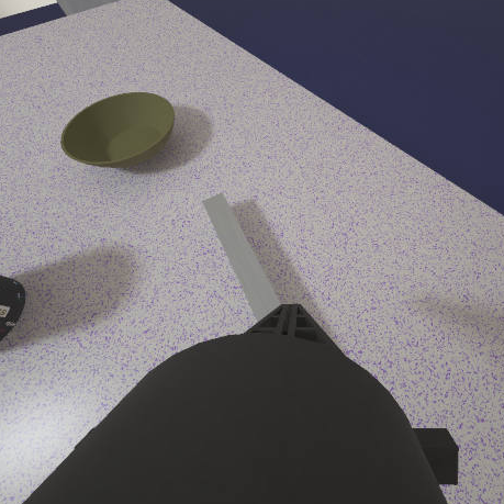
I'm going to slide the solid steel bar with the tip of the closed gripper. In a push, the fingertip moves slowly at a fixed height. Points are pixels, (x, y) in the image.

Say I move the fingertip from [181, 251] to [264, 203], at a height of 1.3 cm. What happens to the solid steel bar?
It slides, and turns clockwise by about 30° (seen from above).
